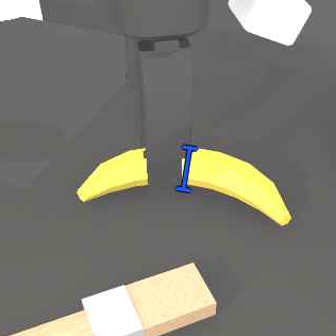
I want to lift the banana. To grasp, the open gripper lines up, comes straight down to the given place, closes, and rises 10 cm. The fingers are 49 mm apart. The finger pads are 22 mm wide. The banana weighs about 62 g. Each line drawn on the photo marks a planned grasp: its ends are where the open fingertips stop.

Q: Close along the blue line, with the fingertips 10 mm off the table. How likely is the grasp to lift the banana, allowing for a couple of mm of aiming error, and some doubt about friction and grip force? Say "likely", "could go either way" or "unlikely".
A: likely
